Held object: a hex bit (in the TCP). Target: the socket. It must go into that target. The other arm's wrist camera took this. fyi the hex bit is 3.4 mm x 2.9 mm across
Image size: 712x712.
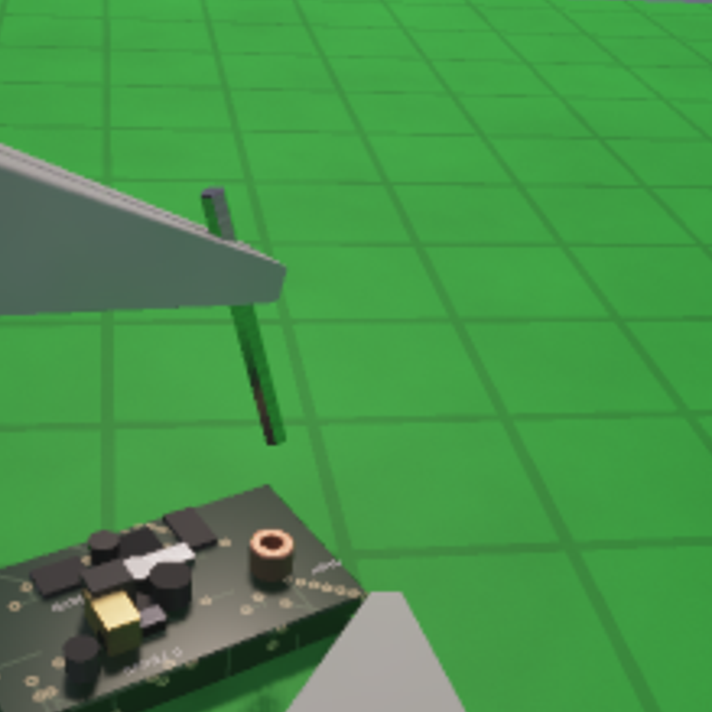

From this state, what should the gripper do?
Tilt the hex bit's back end 15.3 degrees right, pivoting on its tip. Then push it straight in.
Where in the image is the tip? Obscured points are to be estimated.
(276, 440)
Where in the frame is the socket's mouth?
(272, 542)
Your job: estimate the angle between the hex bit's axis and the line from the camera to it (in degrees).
55.8
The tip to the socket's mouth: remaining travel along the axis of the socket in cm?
1.9 cm
